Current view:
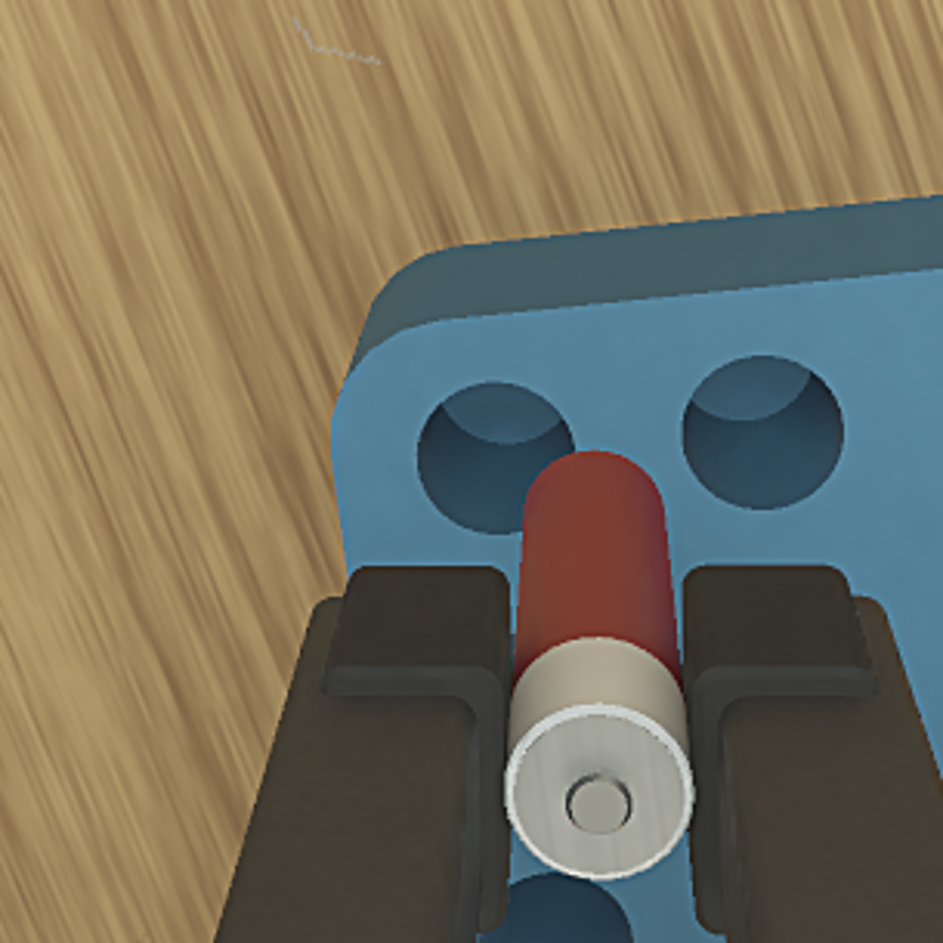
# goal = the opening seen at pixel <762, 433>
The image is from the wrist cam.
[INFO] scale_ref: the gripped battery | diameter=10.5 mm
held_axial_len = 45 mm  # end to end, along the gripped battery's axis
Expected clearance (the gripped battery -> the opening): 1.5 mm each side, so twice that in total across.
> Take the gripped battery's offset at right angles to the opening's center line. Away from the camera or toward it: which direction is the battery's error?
Toward the camera.

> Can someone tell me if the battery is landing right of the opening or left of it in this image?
It's landing left of it.

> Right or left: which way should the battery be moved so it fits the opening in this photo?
right

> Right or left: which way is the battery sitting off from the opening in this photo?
left
